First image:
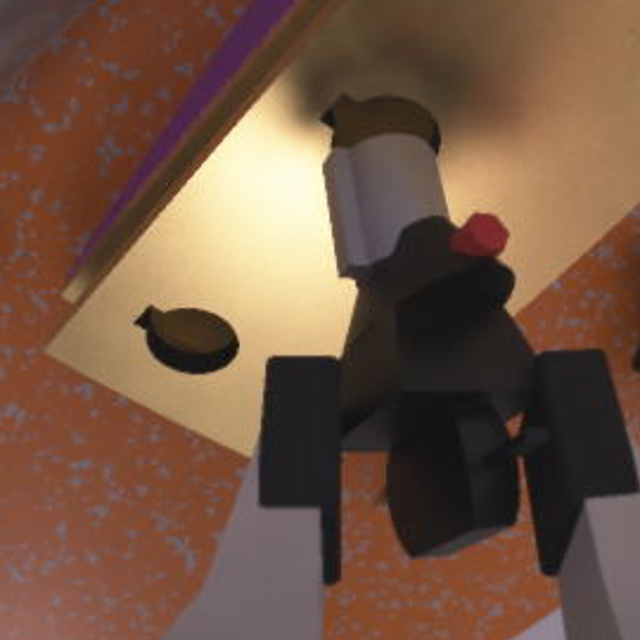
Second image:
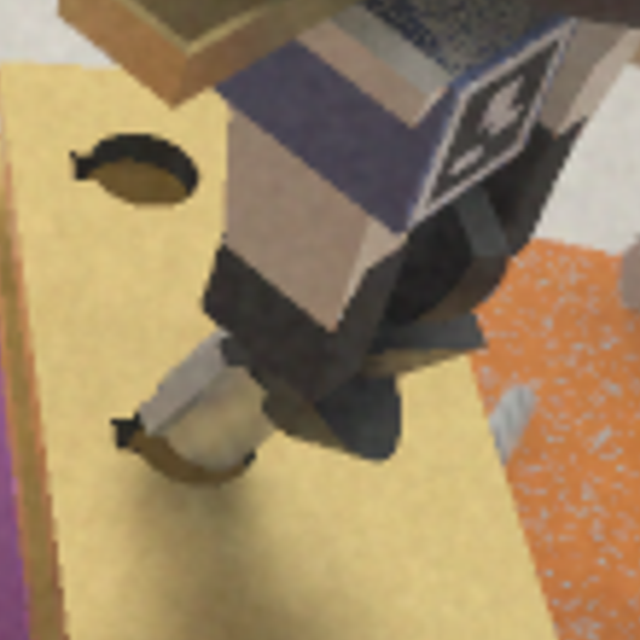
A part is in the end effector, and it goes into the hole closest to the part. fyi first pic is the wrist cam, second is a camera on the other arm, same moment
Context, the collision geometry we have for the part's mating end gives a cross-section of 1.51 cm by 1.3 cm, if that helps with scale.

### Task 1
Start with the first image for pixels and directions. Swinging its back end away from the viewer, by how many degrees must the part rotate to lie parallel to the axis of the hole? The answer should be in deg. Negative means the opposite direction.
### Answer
-23
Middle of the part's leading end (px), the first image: [385, 161]
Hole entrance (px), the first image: [386, 144]
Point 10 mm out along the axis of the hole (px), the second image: [211, 376]
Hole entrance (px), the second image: [194, 437]
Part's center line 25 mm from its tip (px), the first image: [420, 335]
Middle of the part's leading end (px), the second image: [201, 418]
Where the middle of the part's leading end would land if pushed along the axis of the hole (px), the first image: [383, 147]

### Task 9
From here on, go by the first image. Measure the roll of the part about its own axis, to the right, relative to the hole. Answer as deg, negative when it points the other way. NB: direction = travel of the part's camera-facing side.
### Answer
-18

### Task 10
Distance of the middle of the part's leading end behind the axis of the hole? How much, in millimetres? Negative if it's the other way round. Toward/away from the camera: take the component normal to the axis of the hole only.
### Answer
0.4
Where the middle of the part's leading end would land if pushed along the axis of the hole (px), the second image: [195, 440]
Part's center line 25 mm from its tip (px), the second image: [324, 314]

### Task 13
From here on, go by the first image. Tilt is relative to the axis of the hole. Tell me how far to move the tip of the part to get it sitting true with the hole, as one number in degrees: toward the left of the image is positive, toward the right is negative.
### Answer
-2°

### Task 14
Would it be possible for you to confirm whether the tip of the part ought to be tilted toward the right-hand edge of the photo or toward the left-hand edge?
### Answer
It ought to be tilted toward the right-hand edge.

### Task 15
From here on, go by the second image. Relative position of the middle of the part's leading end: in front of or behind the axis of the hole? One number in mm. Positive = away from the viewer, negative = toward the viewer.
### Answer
-0.5

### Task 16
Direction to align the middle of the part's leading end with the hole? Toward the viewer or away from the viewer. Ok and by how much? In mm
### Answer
Away, 0.5 mm

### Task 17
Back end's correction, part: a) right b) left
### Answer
b

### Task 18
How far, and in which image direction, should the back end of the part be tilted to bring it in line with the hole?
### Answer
22° to the left

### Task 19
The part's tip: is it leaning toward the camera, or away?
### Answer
away

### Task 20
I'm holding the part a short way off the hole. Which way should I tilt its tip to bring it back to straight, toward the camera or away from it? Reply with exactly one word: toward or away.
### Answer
toward
